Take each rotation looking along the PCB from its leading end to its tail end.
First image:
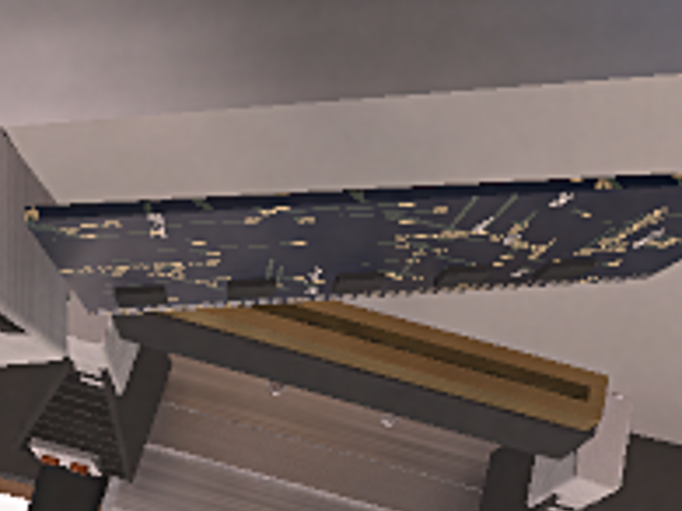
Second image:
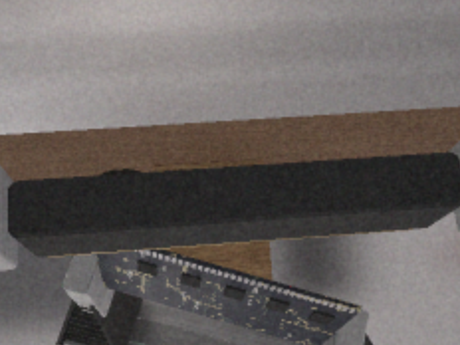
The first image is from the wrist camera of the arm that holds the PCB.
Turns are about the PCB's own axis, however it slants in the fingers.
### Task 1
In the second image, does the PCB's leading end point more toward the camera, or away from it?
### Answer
toward
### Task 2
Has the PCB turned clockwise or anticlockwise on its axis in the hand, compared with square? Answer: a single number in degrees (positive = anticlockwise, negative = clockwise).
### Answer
0
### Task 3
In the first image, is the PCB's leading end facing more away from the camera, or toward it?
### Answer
away
